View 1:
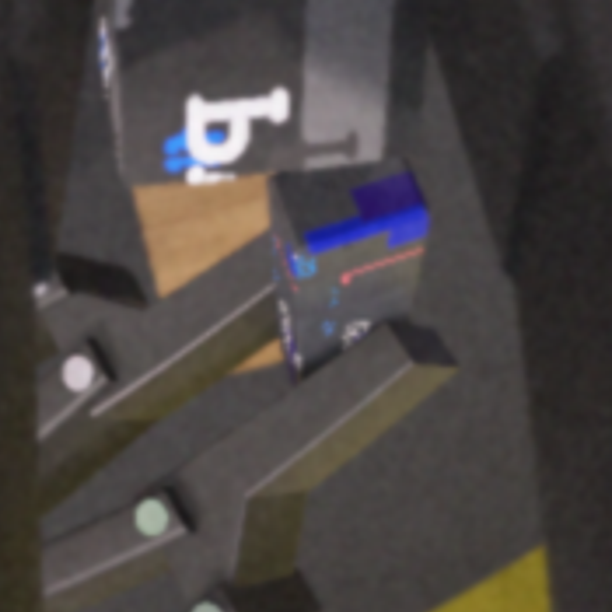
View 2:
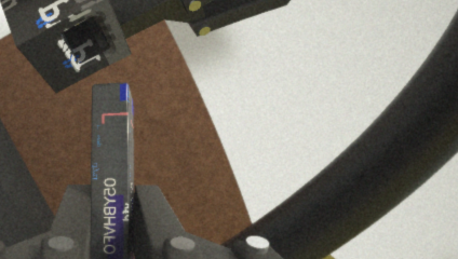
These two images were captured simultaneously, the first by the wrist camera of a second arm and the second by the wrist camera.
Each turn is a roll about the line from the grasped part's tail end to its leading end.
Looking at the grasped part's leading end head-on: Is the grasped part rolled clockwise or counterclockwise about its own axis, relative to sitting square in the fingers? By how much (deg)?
clockwise, 11°
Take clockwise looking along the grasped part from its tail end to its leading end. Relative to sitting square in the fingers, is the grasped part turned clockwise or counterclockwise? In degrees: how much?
counterclockwise, 11°
